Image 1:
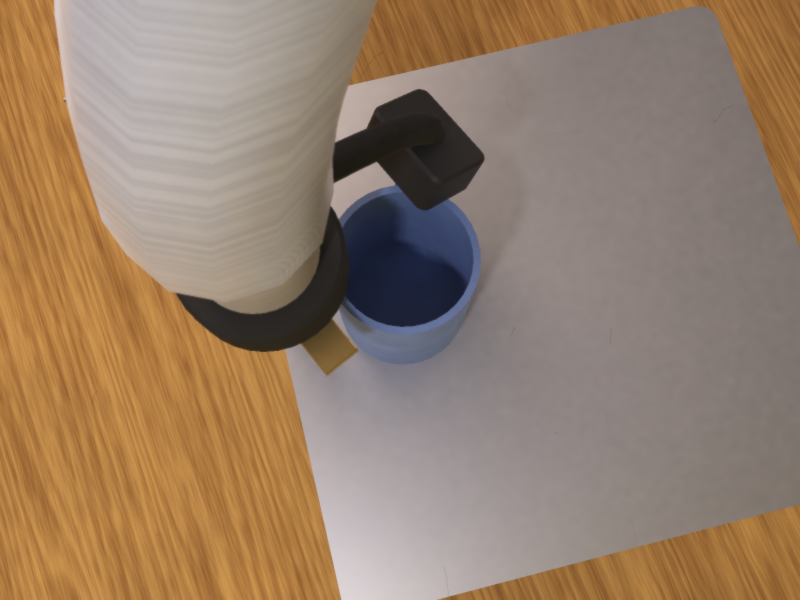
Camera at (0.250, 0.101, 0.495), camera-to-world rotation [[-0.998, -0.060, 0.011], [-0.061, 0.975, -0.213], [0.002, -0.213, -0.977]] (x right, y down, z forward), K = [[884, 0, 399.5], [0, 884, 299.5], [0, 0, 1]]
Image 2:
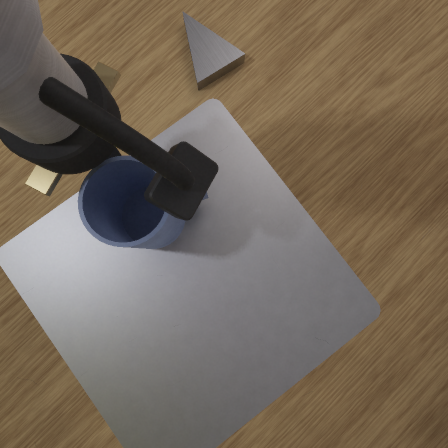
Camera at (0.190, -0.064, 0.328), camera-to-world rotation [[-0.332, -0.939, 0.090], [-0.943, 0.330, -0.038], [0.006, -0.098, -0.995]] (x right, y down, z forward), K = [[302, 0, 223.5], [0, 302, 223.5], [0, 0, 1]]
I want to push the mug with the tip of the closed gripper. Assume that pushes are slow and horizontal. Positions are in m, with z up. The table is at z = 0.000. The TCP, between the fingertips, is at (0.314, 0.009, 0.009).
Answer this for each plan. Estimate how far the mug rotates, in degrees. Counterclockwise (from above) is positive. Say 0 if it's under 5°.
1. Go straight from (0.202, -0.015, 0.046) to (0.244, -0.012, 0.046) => 0
